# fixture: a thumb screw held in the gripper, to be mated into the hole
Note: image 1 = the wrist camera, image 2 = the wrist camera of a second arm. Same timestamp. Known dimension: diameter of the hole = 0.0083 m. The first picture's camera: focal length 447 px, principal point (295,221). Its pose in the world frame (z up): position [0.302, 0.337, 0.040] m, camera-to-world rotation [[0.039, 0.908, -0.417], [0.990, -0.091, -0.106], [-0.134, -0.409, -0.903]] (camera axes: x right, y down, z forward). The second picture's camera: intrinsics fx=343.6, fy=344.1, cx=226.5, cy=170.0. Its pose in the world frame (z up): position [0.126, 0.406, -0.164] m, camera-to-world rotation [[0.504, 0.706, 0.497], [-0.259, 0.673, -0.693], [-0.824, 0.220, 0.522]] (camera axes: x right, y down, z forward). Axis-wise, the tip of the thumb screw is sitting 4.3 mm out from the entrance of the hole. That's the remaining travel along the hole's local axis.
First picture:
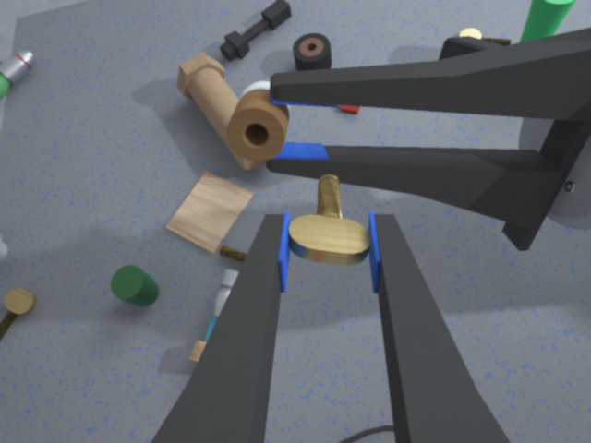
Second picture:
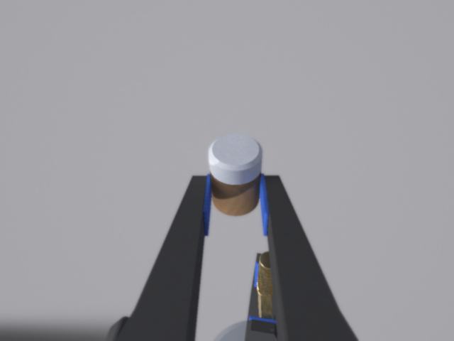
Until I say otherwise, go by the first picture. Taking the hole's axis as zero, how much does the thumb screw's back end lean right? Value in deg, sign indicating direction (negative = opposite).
0
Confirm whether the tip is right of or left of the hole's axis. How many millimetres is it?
Right, 28 mm
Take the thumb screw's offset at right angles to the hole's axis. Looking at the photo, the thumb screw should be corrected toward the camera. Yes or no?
Yes
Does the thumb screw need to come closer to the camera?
Yes.
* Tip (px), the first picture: (328,183)
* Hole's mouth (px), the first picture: (256,135)
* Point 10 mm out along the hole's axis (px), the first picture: (252,148)
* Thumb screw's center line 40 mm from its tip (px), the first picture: (329,255)
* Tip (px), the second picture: (269,259)
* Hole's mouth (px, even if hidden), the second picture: (235,197)
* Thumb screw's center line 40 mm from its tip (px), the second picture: (263,303)
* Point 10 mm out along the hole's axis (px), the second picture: (235,212)
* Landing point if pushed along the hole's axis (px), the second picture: (270,253)
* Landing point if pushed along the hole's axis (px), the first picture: (328,177)
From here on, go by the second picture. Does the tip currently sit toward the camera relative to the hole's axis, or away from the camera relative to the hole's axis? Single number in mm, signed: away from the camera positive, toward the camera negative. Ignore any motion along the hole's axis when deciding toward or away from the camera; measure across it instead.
-26
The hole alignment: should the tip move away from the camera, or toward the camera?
Away
